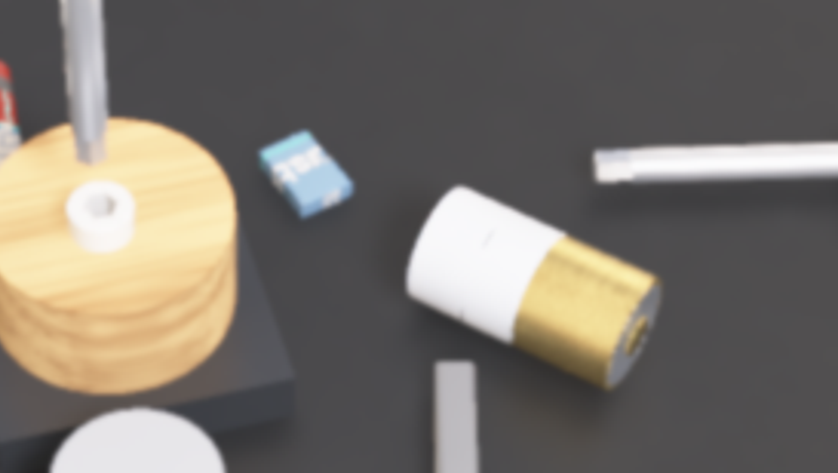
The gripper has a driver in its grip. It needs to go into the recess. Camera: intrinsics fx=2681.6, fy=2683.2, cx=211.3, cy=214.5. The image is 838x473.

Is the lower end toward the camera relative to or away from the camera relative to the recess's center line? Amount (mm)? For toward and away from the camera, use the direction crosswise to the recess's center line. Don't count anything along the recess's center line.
1.2 mm away
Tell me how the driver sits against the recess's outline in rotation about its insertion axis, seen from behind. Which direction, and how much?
Counterclockwise, 21 degrees
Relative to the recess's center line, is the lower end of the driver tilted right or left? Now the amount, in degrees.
0°
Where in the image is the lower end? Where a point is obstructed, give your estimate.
(90, 155)
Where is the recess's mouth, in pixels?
(100, 205)
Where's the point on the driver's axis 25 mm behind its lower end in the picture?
(86, 87)
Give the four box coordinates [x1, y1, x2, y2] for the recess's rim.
[82, 191, 118, 219]
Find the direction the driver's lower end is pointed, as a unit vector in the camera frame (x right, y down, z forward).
[0.01, 0.66, 0.76]
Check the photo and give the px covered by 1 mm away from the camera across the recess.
2.9
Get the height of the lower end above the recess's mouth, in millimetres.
18.4
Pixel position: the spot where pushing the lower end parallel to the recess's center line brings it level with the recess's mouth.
(93, 202)
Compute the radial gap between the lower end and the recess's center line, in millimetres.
2.0
